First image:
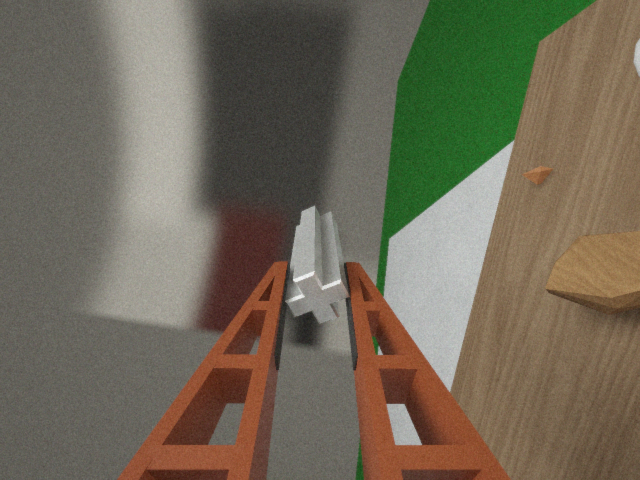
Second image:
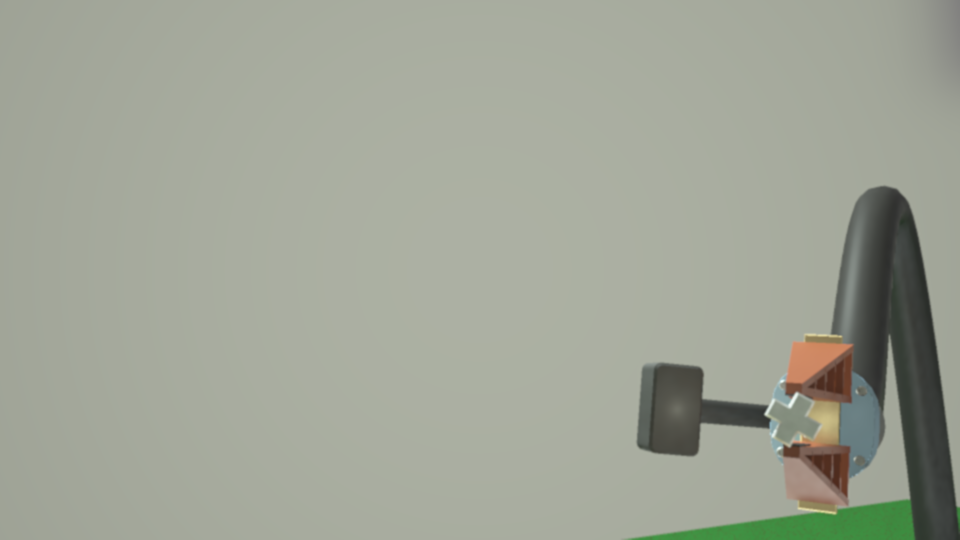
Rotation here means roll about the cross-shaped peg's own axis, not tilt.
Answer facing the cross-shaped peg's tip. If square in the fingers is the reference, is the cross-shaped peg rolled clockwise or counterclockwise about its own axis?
clockwise
